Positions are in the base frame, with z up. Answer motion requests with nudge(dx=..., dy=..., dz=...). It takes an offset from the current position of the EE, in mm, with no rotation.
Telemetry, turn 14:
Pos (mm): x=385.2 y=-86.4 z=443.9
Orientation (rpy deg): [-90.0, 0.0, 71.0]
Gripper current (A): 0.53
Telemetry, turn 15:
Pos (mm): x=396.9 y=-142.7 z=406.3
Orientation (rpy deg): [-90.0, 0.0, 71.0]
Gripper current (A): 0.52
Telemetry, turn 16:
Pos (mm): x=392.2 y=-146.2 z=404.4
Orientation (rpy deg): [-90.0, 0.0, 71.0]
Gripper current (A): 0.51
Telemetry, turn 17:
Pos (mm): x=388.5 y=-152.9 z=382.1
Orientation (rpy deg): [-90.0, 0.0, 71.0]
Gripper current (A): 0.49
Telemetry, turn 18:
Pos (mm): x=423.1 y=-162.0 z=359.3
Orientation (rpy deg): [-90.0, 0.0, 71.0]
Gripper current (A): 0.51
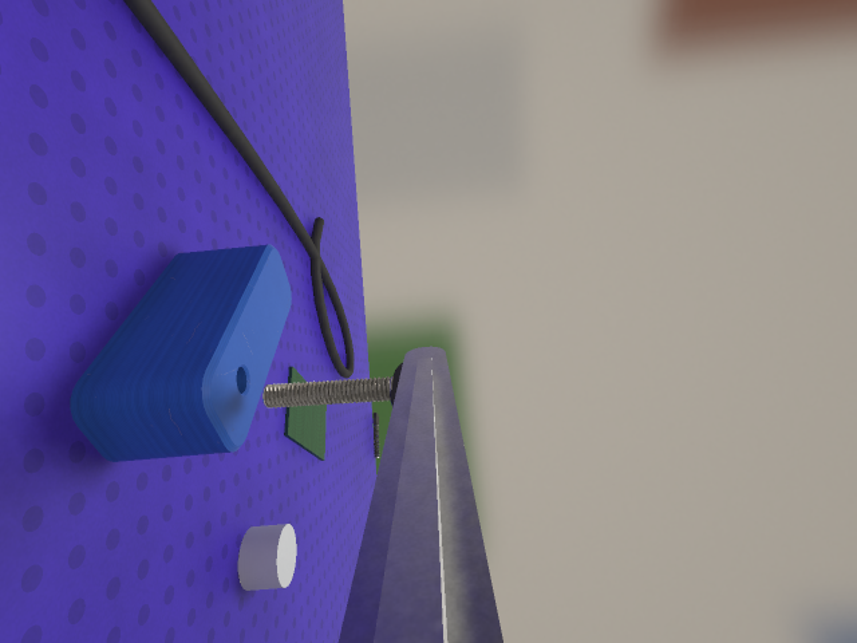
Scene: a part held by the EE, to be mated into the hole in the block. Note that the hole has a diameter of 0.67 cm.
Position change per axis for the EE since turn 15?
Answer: x=26.2 y=-19.3 z=-47.0
